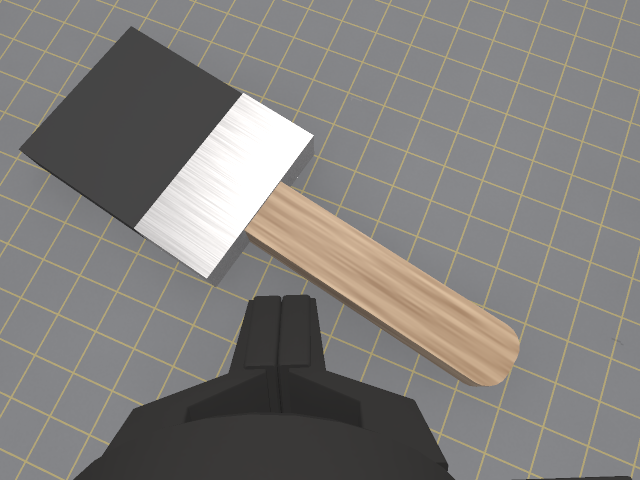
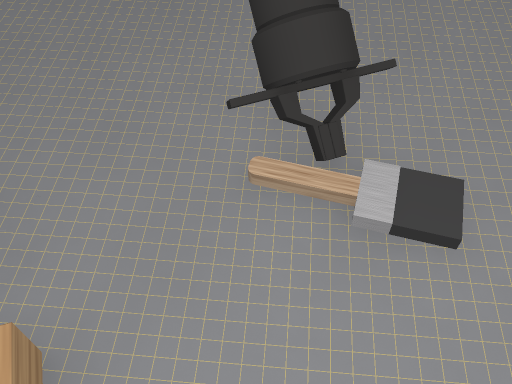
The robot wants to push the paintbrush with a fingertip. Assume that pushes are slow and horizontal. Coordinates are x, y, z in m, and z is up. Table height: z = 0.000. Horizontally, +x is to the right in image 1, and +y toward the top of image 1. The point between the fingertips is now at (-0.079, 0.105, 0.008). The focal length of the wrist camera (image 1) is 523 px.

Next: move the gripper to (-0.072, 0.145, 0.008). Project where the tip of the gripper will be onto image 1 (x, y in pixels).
(309, 190)

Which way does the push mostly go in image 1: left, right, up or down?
up

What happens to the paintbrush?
It slides, and turns counterclockwise by about 20° (seen from above).

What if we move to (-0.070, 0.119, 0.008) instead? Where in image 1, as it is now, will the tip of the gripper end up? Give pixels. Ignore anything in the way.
(317, 276)
